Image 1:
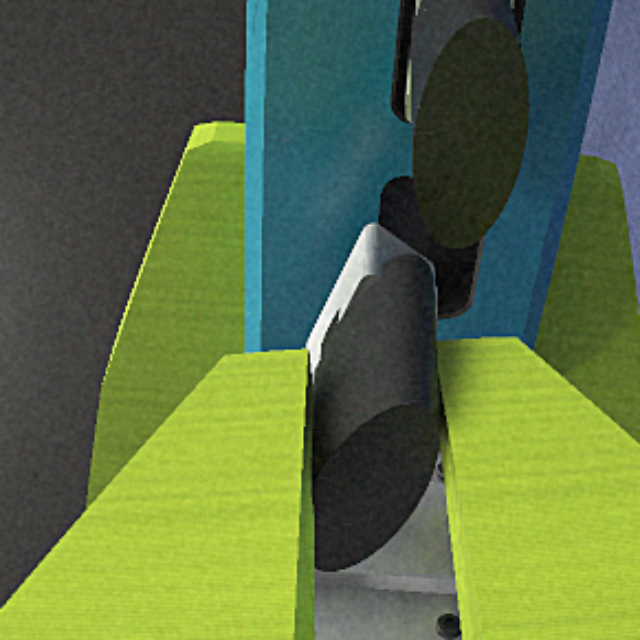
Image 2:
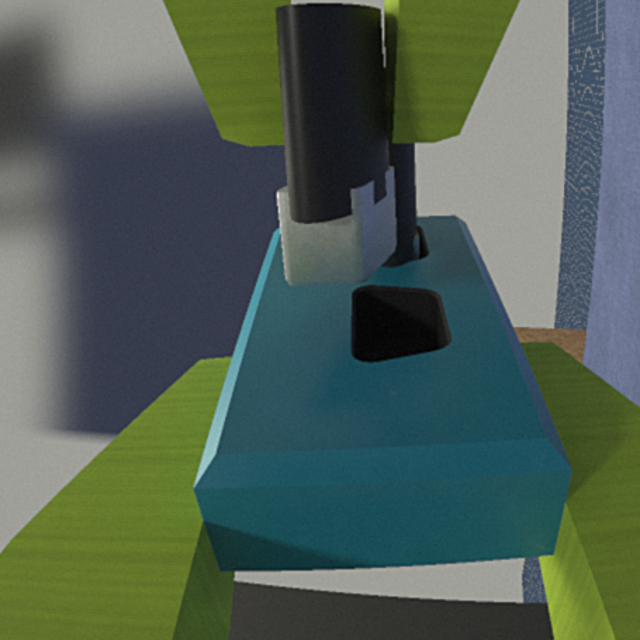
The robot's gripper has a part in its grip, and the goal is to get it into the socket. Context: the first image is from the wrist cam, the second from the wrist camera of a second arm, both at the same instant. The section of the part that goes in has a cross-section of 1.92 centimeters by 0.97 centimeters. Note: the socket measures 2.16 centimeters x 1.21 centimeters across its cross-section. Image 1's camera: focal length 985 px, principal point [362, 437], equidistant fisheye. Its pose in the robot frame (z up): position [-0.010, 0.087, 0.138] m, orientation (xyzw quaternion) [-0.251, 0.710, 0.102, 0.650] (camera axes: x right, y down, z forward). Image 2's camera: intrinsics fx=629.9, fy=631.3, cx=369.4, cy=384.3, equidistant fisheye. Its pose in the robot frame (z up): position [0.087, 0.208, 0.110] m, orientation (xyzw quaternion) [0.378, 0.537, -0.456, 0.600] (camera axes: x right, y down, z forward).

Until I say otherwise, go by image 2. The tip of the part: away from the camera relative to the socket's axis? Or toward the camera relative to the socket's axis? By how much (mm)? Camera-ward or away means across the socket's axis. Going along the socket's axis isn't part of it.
Toward, 0.4 mm

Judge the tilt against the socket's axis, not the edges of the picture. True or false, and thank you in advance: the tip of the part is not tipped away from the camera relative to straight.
True

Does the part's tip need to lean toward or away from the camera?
It needs to lean away from the camera.

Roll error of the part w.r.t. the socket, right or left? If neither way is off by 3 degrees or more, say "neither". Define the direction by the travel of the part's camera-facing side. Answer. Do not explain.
Left
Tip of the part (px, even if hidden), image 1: [373, 297]
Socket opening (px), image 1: [428, 257]
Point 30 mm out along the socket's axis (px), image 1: [431, 429]
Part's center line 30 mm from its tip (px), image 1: [366, 475]
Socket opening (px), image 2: [398, 318]
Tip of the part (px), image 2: [347, 263]
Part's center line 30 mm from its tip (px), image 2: [333, 29]
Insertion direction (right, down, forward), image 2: [0.05, 0.83, 0.56]
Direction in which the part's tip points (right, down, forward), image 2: [0.05, 0.87, 0.49]
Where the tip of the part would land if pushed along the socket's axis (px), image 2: [351, 321]
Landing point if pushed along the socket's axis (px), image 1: [375, 254]
